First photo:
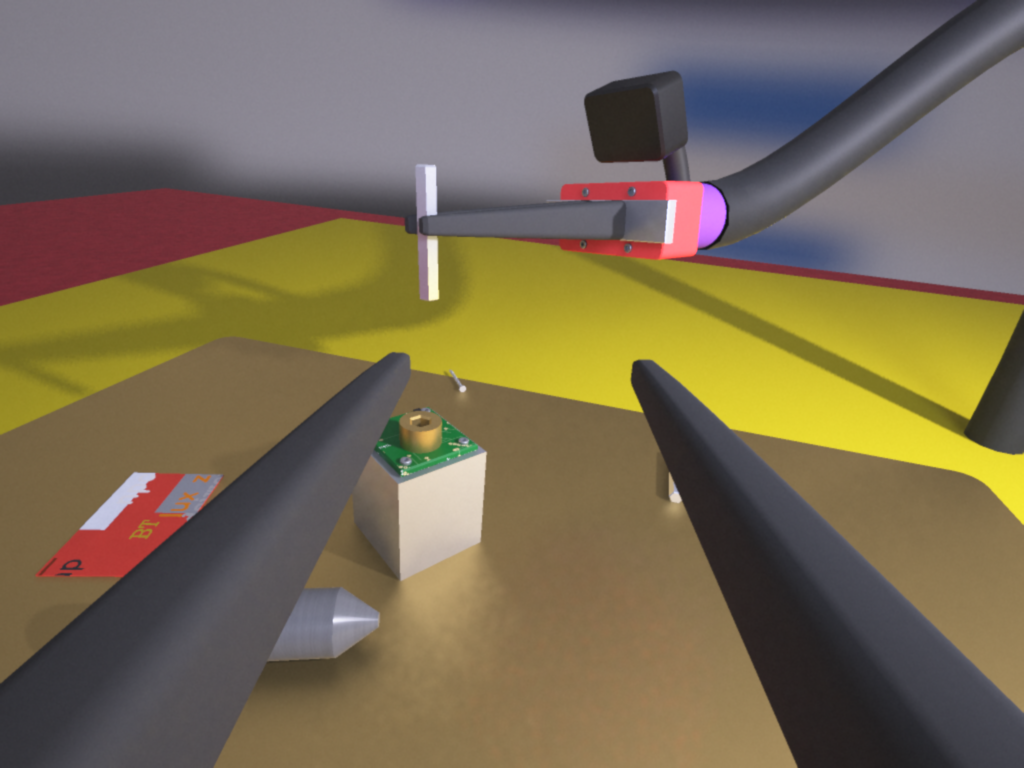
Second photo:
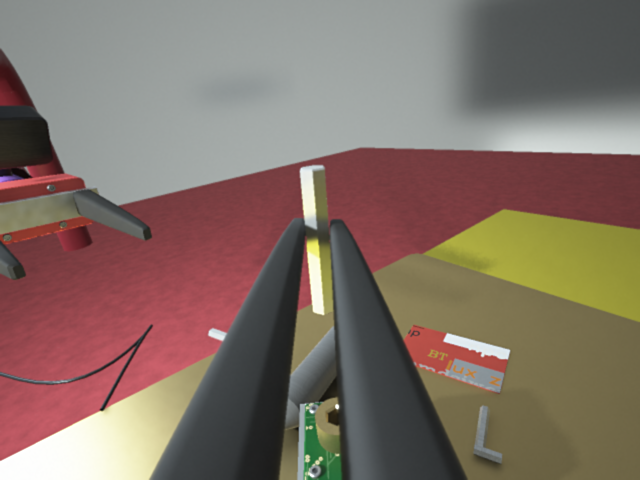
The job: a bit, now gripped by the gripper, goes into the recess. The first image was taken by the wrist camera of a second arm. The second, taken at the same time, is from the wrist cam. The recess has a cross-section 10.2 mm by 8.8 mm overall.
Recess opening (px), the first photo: x=420, y=420
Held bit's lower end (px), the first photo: x=429, y=298
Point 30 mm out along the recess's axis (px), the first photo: x=420, y=367
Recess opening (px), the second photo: x=336, y=415
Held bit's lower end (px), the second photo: x=323, y=309
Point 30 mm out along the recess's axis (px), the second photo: x=330, y=366
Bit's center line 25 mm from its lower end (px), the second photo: x=319, y=252
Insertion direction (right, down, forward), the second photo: [0.12, 0.92, 0.37]
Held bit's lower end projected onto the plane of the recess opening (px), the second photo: x=338, y=423
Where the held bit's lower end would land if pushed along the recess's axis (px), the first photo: x=428, y=418

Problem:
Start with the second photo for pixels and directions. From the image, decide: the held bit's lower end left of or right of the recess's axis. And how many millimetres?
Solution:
0 mm

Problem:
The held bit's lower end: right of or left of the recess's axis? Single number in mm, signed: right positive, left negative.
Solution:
0

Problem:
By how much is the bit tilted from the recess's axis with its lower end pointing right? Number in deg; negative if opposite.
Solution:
-2

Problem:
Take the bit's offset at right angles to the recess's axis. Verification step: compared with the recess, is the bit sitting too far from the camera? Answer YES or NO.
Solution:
NO

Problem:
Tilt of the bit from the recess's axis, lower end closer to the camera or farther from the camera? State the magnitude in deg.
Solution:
1° closer

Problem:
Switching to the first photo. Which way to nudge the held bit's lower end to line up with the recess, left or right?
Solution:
Left

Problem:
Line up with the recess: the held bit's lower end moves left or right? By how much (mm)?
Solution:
4 mm left
